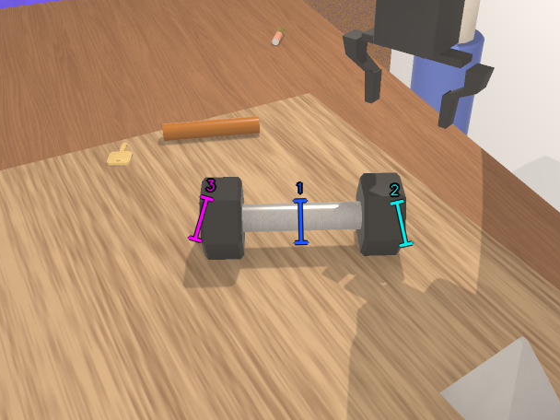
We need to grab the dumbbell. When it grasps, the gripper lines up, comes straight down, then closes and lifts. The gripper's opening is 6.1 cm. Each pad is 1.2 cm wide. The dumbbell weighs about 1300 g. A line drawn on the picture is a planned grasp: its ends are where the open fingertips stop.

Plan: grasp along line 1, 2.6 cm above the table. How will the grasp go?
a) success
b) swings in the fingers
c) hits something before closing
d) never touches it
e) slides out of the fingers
a
